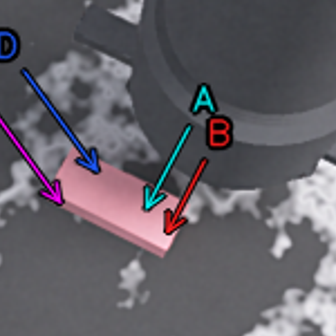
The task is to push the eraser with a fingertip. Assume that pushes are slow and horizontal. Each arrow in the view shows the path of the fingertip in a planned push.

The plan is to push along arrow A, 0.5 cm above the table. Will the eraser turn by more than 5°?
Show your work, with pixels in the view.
The push goes from (189, 126) to (146, 207).
In the view, it goes mostly down.
The center of mass is at (118, 202).
The push's line passes right of the center of mass.
Pushing down, right of the center of mass, turns it clockwise.
Answer: Yes
